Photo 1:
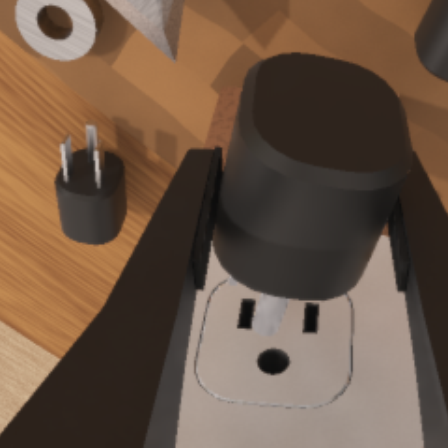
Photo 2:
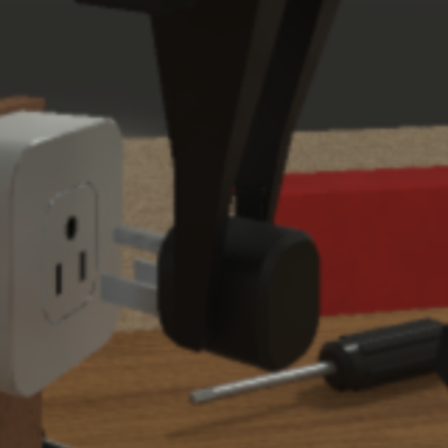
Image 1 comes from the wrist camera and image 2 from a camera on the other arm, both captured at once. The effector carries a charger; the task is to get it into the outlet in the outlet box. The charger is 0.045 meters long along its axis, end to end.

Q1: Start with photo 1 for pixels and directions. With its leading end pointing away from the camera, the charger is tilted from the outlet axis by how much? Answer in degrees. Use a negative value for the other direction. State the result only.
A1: 2

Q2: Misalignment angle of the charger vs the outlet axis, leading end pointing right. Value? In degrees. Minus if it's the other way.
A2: -13

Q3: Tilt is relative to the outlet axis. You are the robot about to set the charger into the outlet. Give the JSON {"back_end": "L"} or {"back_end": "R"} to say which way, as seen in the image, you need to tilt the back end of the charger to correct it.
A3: {"back_end": "L"}

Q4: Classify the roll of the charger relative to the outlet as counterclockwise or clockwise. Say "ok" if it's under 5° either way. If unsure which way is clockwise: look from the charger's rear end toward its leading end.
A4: ok

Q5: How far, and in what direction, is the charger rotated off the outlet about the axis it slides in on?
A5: 4 degrees counterclockwise

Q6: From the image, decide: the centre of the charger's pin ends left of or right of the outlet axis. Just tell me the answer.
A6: left

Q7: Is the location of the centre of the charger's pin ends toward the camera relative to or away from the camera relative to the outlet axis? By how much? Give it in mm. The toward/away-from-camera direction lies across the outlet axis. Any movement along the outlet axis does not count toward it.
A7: away, 0.2 mm
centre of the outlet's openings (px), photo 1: [276, 336]
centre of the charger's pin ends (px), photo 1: [266, 300]
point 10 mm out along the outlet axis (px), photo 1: [274, 305]
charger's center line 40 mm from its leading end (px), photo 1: [319, 136]
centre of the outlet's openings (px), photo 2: [71, 251]
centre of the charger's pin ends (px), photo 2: [117, 257]
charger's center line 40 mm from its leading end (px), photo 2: [271, 297]
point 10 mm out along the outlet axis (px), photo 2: [109, 258]
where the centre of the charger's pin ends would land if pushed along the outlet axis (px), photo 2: [74, 250]
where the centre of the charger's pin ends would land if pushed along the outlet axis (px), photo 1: [268, 336]

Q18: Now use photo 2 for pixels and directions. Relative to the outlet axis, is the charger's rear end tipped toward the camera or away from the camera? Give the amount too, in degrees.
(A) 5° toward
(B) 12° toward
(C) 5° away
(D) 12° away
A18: B

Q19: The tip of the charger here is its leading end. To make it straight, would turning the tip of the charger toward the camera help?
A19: Yes
